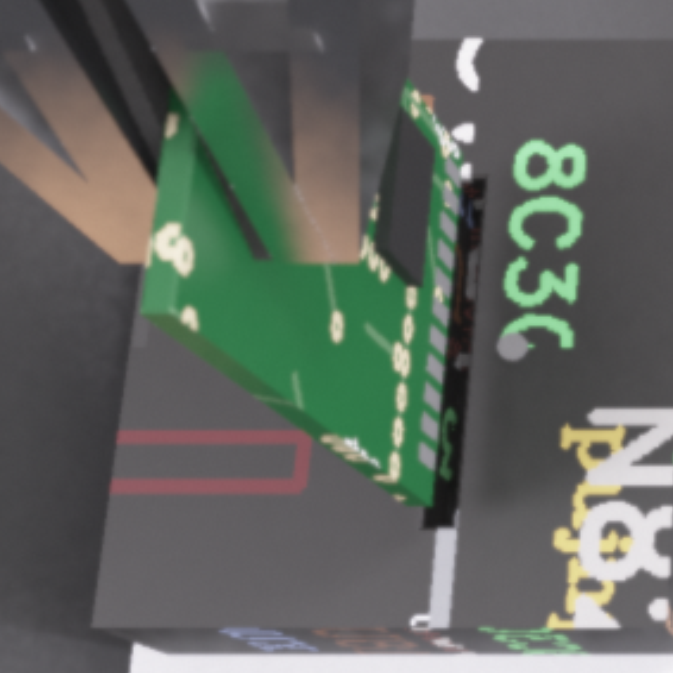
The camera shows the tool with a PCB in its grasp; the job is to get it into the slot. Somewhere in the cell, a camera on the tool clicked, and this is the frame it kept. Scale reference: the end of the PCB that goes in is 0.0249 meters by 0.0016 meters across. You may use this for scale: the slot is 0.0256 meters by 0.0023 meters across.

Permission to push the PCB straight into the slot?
Yes. It's lined up and straight, so slide it straight in.
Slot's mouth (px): [453, 347]
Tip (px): [436, 326]
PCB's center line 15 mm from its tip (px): [372, 259]
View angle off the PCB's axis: 22°
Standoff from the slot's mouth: 5.2 mm
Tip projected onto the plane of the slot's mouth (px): [456, 347]
